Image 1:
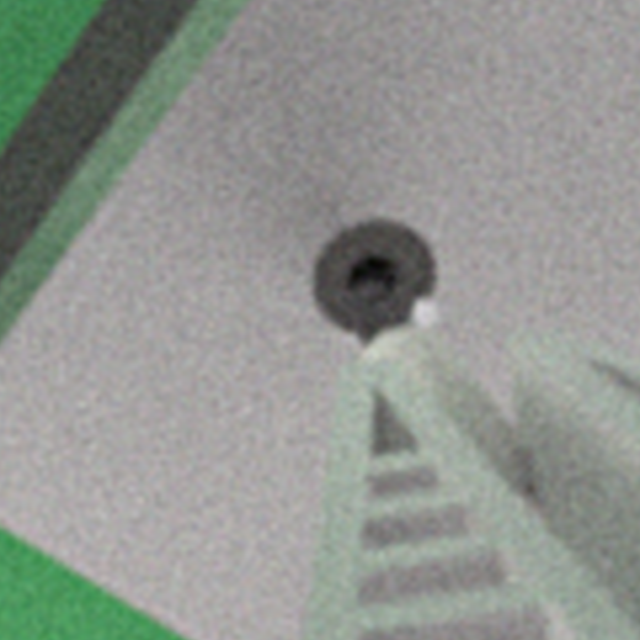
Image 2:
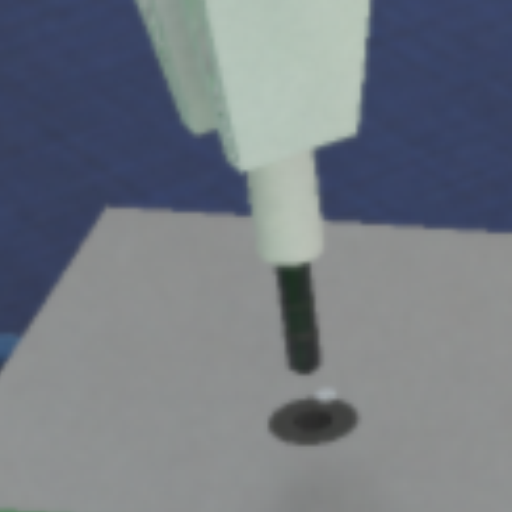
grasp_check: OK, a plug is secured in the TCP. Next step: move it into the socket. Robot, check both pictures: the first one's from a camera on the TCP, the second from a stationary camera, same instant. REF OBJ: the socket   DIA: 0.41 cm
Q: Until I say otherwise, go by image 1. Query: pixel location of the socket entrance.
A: [374, 278]

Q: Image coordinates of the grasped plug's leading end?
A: [367, 302]

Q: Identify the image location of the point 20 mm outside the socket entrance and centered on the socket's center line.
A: [432, 367]

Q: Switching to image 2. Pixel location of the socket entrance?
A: [313, 421]

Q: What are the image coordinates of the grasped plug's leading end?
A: [305, 368]

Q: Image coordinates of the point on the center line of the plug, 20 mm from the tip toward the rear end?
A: [283, 195]

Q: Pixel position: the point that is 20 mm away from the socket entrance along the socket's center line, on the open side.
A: [289, 254]

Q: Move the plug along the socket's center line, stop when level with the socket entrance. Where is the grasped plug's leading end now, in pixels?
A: [314, 431]

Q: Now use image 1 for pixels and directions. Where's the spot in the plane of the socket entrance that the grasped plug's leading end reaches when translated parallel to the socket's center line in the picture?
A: [348, 271]

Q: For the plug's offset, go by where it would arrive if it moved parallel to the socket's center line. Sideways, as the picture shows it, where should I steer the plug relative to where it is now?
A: Further right

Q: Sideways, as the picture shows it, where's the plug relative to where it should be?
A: Too far left

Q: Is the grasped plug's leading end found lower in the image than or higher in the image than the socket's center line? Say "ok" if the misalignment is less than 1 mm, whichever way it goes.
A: ok

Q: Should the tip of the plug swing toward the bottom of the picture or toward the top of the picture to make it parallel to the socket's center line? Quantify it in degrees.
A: down, 1 degree

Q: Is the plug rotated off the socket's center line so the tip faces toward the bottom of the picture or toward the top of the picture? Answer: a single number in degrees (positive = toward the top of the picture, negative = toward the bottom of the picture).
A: +1

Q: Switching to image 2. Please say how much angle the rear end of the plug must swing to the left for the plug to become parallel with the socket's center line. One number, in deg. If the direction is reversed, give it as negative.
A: +1

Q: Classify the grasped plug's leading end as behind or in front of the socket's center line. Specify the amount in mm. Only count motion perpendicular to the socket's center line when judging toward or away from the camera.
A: in front, 2 mm

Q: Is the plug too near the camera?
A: Yes
